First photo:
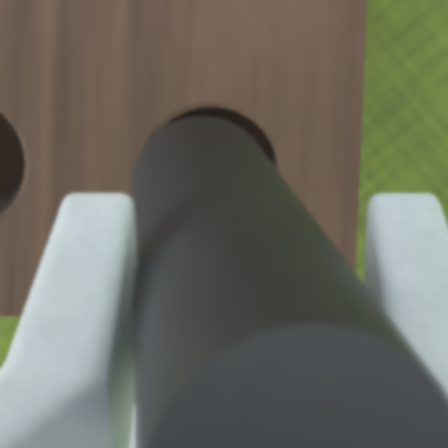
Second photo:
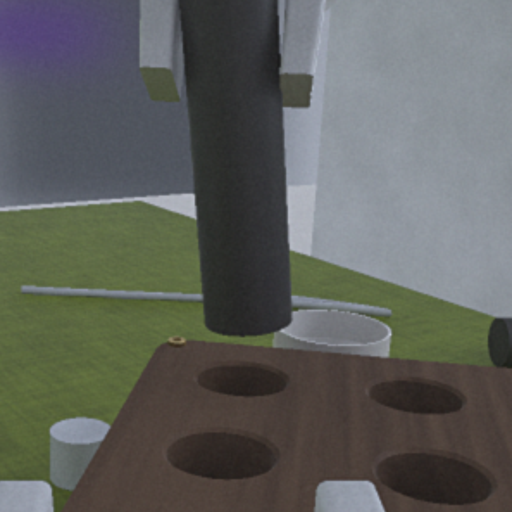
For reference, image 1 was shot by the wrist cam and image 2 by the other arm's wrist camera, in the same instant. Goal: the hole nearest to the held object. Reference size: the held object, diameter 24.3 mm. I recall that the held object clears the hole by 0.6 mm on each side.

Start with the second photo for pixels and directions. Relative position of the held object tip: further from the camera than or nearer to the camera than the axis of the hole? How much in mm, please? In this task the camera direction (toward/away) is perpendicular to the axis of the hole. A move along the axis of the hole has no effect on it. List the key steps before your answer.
The second photo: tip at (248, 320), hole at (241, 377)
The first photo: tip at (201, 186), hole at (211, 174)
Let g be the gap along the axis, d the offset away from the second photo's camera, and s the offset to the right in the second photo
s ≈ 1.0 mm
In the second photo it looks 15.8 mm out along the axis: 0.93 g + 0.36 d = 15.8
In the first photo it looks 2.2 mm out along the axis: 0.24 g + 0.95 d + 0.18 s = 2.2
Solving: g = 17.9 mm, d = -2.4 mm
=> nearer, 2.4 mm
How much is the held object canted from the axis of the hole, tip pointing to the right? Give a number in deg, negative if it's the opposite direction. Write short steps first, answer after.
Tip at (248, 320)
50 mm back along its center line: (237, 138)
If it were straight, that would be at (259, 137)
The difference has a component of 22.3 px to the left
At about 3.87 px/mm, that's 22.3 / 3.87 = 5.8 mm
Its tail end leans asin(5.8 / 50) = 7° that way, so its tip points to the right
=> 7
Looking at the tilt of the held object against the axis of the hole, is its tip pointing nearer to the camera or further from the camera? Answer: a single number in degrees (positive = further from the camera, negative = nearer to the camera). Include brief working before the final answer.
If it were straight, the held object would be seen about 73° from end-on
It's seen about 70° from end-on
Its tail end leans 73 - 70 = 3° nearer to the camera, so its tip points further from the camera
=> 3
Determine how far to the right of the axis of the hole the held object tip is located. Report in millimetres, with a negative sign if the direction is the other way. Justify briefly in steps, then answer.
Tip at (248, 320), hole at (241, 377)
Gap along the axis ≈ 17.8 mm
Pushed straight in, it lands at (244, 381)
Its miss has a component of 3.5 px to the right
Scale that way ≈ 3.55 px/mm
Offset = 3.5 / 3.55 = 1.0 mm
=> 1.0
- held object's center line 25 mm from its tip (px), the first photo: (212, 218)
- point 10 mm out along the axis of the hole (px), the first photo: (209, 187)
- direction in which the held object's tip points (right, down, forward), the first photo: [-0.11, 0.00, 0.99]
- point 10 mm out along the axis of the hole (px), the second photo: (243, 344)
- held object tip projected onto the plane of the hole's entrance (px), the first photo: (205, 162)
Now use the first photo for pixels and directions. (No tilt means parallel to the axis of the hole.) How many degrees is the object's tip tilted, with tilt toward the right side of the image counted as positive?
-7°
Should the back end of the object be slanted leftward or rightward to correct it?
It should be slanted leftward.
